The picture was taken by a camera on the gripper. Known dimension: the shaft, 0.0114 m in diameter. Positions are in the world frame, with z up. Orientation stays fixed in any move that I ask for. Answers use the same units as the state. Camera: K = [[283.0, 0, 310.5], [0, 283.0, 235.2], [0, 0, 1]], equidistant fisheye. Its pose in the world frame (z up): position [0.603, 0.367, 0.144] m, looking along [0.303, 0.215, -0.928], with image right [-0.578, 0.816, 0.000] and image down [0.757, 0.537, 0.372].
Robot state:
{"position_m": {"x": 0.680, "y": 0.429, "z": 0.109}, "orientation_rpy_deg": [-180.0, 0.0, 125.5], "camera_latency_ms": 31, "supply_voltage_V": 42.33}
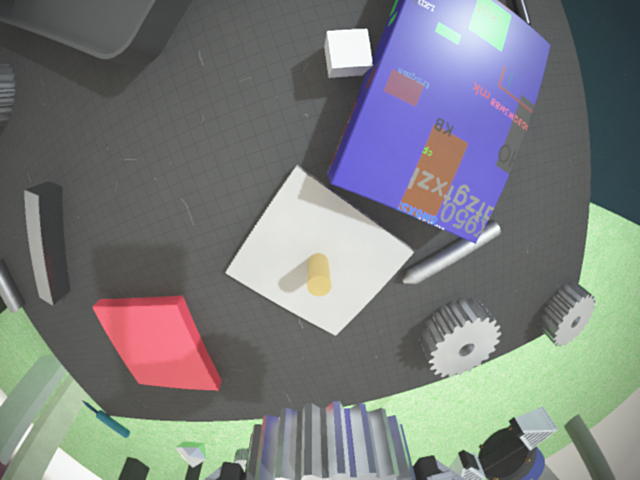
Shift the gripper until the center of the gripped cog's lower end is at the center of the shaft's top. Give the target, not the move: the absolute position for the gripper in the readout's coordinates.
{"x": 0.656, "y": 0.409, "z": 0.048}
